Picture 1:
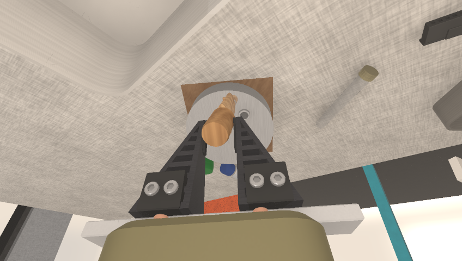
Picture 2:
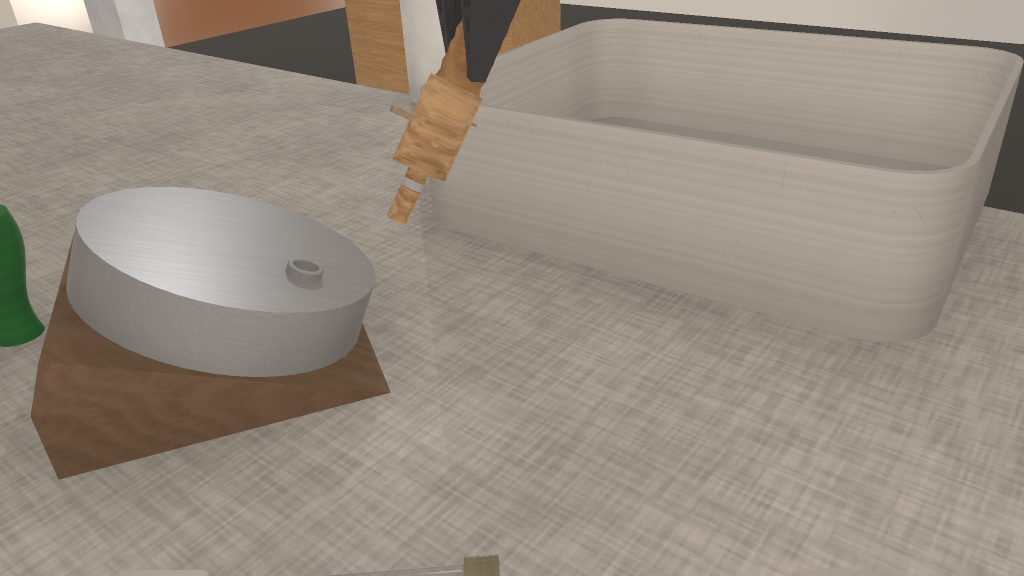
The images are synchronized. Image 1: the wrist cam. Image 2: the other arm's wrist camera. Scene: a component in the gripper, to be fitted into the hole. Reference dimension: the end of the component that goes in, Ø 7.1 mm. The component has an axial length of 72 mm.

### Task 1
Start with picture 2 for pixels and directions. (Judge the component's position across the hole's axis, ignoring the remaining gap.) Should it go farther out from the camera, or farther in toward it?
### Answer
Farther in toward the camera, 14.3 mm.
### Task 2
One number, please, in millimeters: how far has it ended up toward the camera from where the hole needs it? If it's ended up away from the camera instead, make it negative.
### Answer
-14.3 mm
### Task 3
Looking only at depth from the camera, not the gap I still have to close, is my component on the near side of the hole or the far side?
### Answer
It's on the far side.
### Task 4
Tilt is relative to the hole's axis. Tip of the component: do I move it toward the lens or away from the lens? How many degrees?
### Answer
Away from the lens, 7.7°
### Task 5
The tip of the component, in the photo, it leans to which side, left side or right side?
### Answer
left
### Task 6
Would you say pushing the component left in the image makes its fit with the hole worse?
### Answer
No
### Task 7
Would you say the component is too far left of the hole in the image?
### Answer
No
